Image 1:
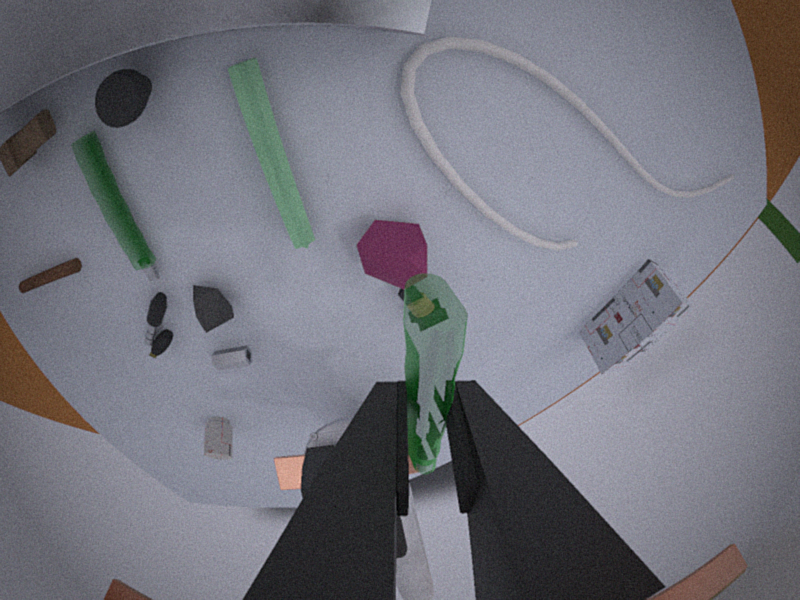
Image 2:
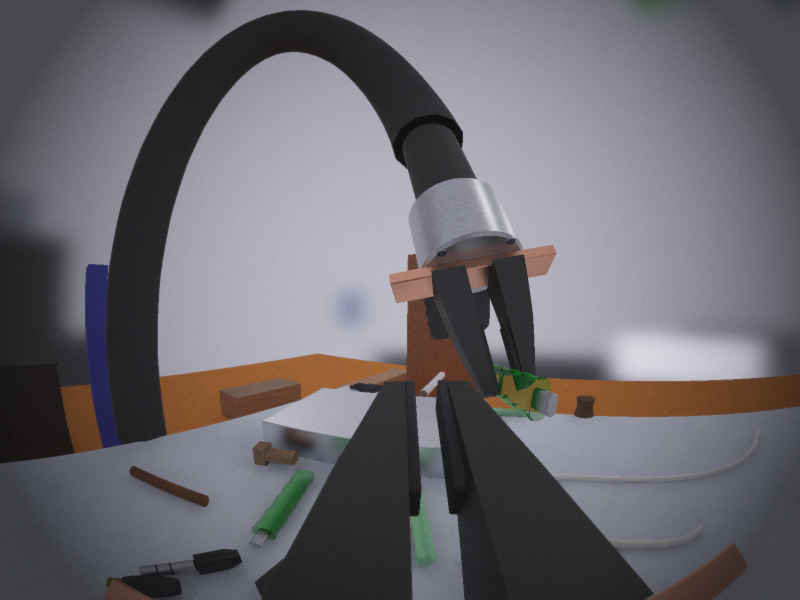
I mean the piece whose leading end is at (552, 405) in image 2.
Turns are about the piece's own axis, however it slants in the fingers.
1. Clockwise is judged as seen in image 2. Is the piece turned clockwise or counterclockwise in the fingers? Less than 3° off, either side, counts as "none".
Clockwise
